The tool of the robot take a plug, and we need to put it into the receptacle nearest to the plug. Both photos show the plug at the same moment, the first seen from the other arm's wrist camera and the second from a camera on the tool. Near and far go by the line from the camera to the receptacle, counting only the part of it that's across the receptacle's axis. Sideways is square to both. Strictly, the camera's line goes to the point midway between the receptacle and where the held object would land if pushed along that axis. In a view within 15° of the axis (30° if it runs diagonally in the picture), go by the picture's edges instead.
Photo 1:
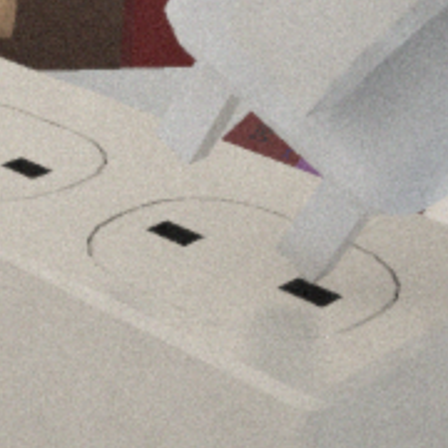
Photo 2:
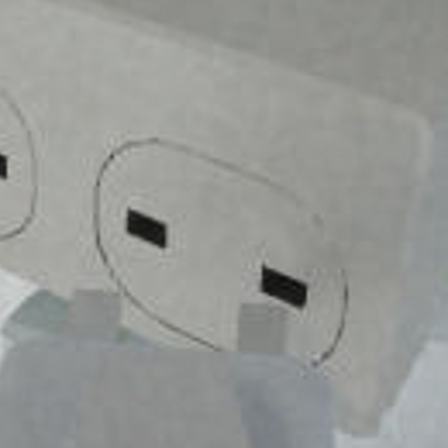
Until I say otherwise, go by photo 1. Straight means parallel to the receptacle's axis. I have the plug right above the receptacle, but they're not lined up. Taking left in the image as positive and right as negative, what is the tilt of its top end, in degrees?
-21.7°
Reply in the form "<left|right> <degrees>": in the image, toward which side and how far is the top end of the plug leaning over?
right 21.7
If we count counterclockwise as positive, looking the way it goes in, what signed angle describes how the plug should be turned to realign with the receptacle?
-2.2°
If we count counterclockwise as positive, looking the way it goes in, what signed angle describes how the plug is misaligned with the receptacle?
2.2°
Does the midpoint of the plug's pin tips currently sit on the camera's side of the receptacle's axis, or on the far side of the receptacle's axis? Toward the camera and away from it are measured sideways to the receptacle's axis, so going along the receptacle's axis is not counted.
Camera's side
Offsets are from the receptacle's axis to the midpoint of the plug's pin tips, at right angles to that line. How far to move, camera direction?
1.7 mm away from the camera.
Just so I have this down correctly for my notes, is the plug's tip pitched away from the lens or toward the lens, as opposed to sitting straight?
Away
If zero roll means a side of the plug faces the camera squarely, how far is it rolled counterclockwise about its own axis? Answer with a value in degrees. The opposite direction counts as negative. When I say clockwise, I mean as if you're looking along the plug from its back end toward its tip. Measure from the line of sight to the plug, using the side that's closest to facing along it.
-20.1
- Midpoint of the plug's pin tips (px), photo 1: (238, 204)
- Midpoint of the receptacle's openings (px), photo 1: (240, 261)
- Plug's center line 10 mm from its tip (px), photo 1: (275, 147)
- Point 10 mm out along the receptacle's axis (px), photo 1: (247, 191)
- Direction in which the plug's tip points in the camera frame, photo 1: [-0.36, 0.69, 0.62]
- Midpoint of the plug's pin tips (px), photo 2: (180, 306)
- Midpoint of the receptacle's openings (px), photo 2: (213, 257)
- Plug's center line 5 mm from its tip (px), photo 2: (176, 332)
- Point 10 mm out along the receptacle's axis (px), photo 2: (175, 299)
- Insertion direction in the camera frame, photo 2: [0.47, -0.34, 0.81]
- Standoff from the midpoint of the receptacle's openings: 8.8 mm
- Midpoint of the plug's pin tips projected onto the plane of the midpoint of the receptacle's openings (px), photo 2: (213, 269)
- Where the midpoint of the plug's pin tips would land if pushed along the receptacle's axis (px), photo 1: (231, 266)
